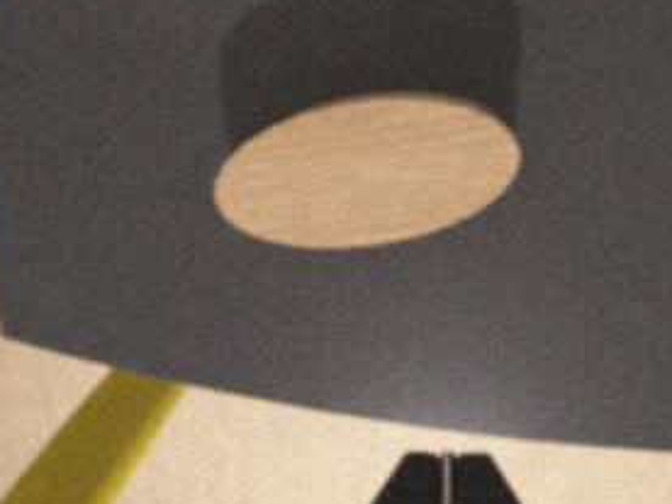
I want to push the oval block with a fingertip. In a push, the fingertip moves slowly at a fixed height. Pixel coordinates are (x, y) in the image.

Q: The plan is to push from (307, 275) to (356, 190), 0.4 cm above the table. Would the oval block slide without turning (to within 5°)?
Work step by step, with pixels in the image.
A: In the image, it goes mostly up.
The center of mass is at (365, 168). Projected to the push's height, it's at (368, 163).
The push's line passes through the center of mass.
Pushing up, through the center of mass, slides it with almost no turn.
Answer: Yes.
